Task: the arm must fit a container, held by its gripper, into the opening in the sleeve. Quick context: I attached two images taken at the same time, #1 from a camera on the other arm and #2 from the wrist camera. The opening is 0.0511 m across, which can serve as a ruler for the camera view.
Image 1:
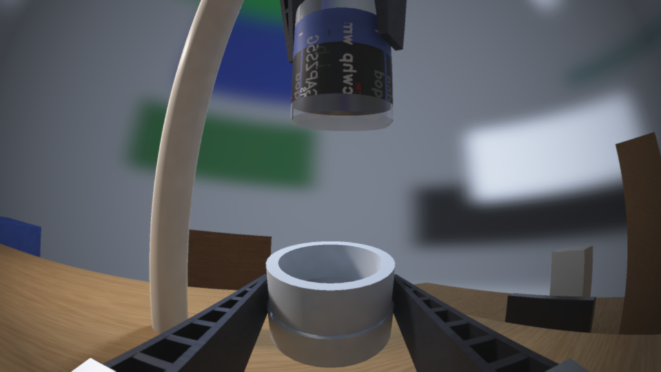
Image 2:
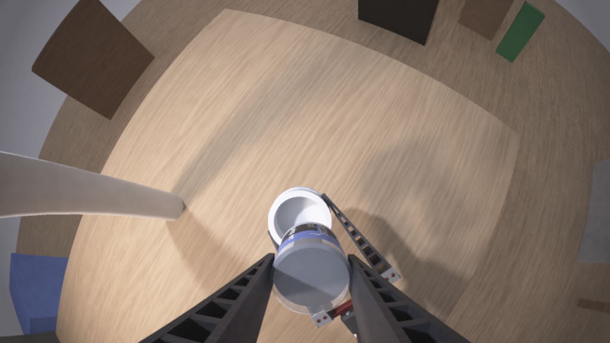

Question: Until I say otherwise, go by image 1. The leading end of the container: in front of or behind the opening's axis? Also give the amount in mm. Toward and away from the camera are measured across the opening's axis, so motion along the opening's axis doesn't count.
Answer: 11 mm in front

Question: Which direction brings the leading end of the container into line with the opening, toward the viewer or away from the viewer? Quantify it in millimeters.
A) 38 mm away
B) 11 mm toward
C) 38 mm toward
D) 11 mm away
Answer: D

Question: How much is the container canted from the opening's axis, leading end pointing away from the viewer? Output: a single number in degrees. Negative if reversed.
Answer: 0

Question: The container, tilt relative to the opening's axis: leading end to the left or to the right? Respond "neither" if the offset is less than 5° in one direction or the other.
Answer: neither
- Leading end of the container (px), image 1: [341, 125]
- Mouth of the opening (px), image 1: [330, 260]
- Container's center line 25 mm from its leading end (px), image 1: [342, 69]
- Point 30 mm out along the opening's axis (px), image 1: [330, 199]
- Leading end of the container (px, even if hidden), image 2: [309, 249]
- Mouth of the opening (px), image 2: [299, 222]
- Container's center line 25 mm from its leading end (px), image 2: [310, 262]
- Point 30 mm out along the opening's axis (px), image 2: [297, 229]
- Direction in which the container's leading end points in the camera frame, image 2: [0.01, 0.01, 1.00]
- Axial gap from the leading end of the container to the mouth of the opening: 63 mm
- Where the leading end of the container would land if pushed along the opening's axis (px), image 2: [310, 228]
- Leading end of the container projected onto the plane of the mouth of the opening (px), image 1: [341, 269]
